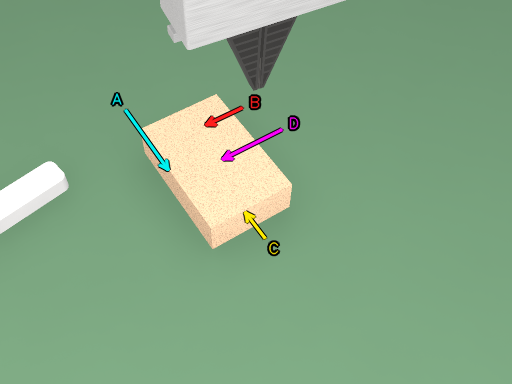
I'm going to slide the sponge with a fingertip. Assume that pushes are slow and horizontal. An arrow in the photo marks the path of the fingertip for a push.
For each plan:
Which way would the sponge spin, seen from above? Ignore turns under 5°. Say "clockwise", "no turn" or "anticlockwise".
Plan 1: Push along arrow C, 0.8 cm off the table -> no turn
